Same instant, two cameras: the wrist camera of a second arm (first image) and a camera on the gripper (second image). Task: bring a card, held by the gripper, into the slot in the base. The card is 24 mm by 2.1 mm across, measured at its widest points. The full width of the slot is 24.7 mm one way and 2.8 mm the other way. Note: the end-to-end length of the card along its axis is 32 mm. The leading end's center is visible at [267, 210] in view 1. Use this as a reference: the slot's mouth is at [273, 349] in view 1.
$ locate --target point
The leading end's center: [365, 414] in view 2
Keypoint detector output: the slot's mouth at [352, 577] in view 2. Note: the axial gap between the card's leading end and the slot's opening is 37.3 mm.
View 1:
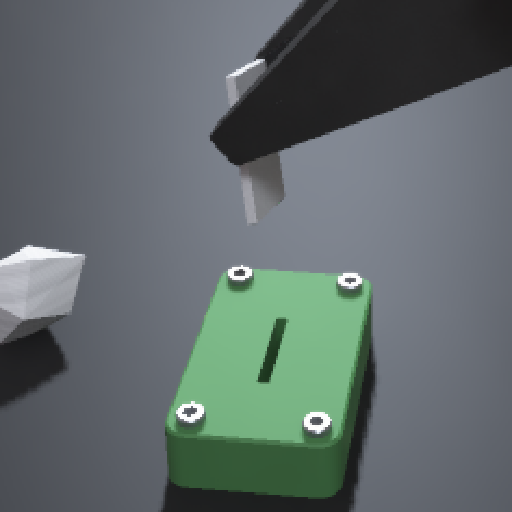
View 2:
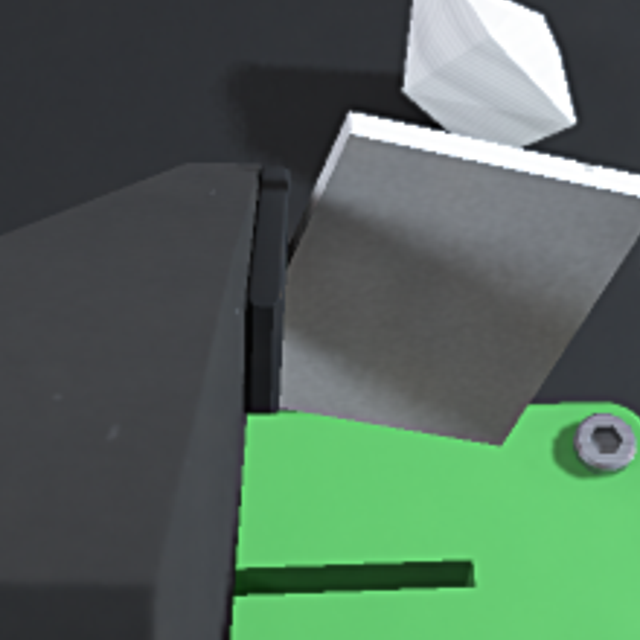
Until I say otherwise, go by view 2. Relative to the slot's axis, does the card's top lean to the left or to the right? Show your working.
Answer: Leading end at [365, 414]
30 mm back along its center line: [499, 174]
If it were straight, that would be at [384, 225]
The difference has a component of 110.5 px to the right
At about 14.11 px/mm, that's 110.5 / 14.11 = 7.8 mm
Its top leans asin(7.8 / 30) = 15° that way, so its leading end points to the left
Final answer: Right
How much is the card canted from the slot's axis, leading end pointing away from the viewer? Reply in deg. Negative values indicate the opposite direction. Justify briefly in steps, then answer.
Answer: Leading end at [365, 414]
30 mm back along its center line: [499, 174]
If it were straight, that would be at [384, 225]
The difference has a component of 76.7 px away from the viewer
At about 11.89 px/mm, that's 76.7 / 11.89 = 6.5 mm
Its top leans asin(6.5 / 30) = 13° that way, so its leading end points toward the viewer
Final answer: -13
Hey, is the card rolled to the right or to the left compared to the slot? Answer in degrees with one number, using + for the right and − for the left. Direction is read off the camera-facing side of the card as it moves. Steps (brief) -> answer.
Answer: Across its leading end, its midline runs from [226, 389] to [499, 437]
Matched to the slot, that would run from [226, 396] to [498, 431]
So it's rolled about 3° to the left
Final answer: -3
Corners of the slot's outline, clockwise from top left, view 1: [276, 317], [288, 318], [269, 383], [256, 382]
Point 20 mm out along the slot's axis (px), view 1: [270, 276]
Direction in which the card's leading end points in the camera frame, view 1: [0.14, 0.98, 0.12]
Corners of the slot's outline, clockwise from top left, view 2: [228, 568], [472, 559], [475, 586], [229, 596]
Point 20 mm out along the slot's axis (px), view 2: [360, 499]
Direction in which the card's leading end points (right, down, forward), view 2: [-0.33, 0.70, 0.64]
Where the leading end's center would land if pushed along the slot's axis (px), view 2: [349, 575]
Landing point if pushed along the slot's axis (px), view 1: [271, 349]
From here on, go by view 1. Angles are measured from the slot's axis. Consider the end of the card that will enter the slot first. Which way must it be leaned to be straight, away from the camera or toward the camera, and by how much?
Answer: Away from the camera, 19°
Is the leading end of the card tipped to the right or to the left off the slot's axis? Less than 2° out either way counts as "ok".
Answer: Right
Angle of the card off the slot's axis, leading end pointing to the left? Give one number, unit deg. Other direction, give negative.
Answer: -7
